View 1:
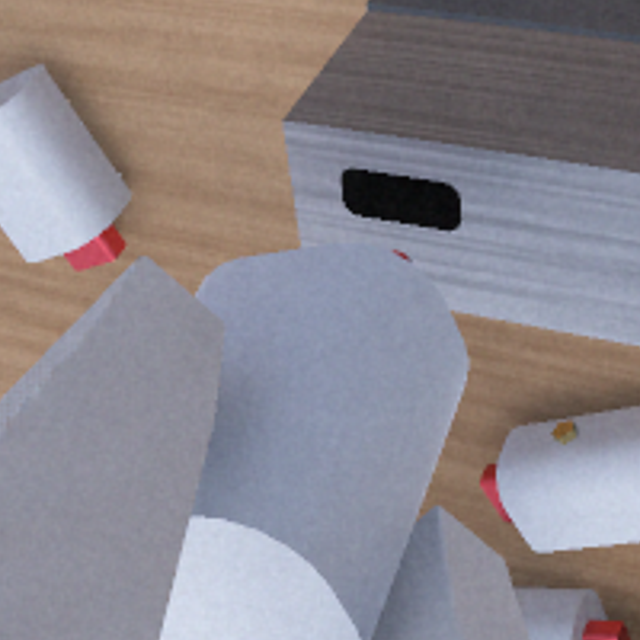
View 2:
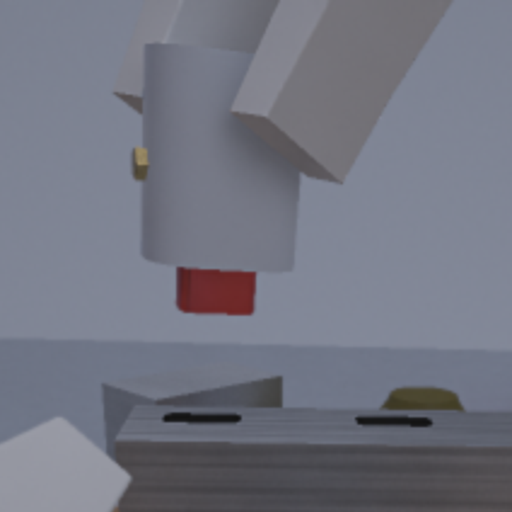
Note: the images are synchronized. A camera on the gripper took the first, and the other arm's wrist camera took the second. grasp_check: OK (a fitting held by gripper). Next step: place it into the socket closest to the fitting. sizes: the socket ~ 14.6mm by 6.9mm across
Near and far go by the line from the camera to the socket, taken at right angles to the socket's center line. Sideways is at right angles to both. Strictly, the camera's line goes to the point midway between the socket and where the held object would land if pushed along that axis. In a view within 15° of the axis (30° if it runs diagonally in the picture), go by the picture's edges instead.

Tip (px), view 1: (357, 280)
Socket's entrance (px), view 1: (400, 199)
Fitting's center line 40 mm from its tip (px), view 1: (209, 586)
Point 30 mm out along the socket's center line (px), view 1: (296, 375)
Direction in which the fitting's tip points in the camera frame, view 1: [0.33, -0.63, 0.70]
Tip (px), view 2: (214, 311)
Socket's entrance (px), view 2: (202, 418)
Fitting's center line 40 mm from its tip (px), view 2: (226, 68)
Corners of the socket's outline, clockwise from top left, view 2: (165, 412), (241, 413), (240, 423), (160, 422)
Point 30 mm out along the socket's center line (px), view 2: (196, 250)
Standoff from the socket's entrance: 19 mm
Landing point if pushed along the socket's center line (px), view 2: (217, 413)
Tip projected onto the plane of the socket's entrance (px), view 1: (419, 175)
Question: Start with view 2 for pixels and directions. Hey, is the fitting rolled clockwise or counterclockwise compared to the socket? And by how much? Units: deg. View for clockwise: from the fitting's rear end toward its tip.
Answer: Counterclockwise, 19 degrees
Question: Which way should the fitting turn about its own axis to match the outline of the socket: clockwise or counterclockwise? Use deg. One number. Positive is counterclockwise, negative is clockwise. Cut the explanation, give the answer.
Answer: -19
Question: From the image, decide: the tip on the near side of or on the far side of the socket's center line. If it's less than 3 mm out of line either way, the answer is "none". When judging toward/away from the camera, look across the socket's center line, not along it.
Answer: Far side
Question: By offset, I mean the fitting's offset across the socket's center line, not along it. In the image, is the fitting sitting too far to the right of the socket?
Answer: Yes
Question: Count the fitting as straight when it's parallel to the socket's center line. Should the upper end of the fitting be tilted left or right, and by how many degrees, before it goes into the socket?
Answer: Left, 4 degrees
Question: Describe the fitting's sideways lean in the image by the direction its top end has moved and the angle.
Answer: Right, 4°
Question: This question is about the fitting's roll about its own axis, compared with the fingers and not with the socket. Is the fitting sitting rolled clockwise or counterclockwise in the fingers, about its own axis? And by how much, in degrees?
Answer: Clockwise, 23 degrees
